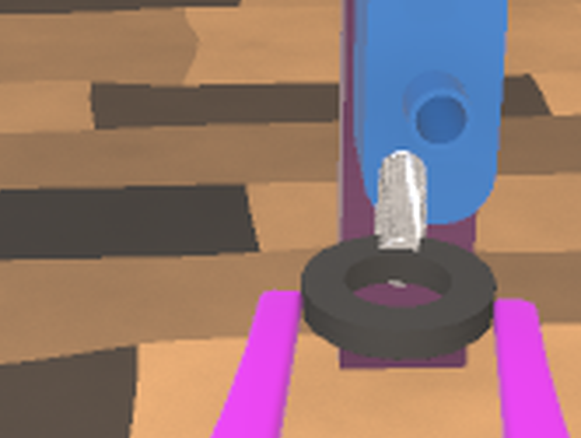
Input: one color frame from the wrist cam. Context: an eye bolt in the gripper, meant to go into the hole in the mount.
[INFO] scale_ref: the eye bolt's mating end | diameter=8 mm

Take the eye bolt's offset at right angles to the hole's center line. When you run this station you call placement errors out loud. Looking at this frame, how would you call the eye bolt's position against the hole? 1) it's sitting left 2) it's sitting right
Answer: 1

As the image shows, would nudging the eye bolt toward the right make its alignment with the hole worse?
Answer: No

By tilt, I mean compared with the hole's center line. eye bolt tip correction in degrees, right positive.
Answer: -7

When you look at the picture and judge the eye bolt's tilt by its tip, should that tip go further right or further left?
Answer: The tip should go further left.

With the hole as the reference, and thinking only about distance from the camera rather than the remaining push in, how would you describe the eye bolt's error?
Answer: Further from the camera than the target
